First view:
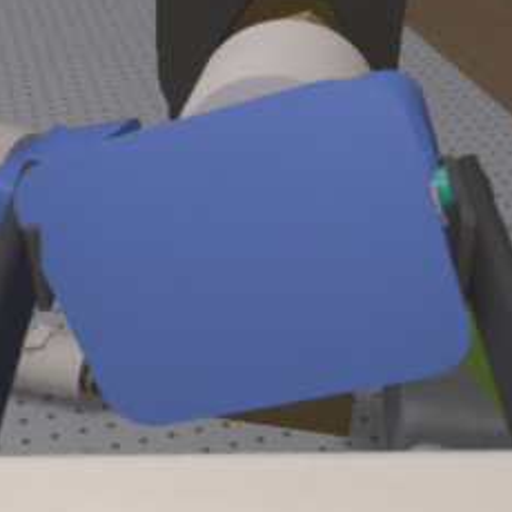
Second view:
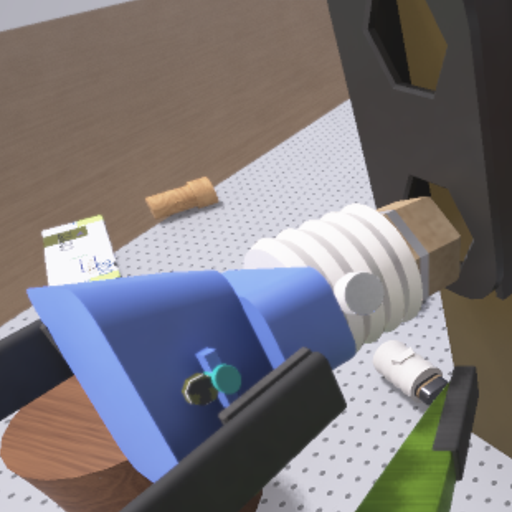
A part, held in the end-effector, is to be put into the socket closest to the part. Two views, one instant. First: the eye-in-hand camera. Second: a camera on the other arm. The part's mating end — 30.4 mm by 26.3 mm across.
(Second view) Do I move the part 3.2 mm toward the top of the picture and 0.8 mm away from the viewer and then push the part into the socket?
No. Tilt the part's rear end 3° toward the bottom of the picture and 3° away from the viewer, pivoting on its leading end. Roll it 22° clockwise, as seen from its rear end. Then make that move, and slide it straight in.
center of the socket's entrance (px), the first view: x=287, y=55
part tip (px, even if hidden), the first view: x=295, y=73
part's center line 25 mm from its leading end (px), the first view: x=284, y=115
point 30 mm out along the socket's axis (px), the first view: x=269, y=113
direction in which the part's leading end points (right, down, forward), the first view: [0.14, -0.43, 0.89]
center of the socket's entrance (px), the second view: x=435, y=223
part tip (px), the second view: x=430, y=238
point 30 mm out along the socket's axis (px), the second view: x=352, y=269
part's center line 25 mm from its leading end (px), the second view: x=360, y=273
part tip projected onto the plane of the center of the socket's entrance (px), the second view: x=441, y=232
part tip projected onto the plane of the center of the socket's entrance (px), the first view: x=297, y=65

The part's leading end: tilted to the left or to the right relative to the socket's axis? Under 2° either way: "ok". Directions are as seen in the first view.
ok

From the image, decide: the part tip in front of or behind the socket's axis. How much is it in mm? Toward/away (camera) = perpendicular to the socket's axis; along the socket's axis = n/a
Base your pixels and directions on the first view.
1.6 mm behind

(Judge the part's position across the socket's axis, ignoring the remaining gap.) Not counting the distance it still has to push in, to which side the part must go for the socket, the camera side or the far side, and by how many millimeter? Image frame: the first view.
To the camera side, 1.6 mm.

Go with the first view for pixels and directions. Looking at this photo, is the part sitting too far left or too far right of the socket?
It's sitting too far right.

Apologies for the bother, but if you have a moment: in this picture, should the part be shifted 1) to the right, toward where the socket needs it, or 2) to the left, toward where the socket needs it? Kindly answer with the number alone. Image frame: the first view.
2
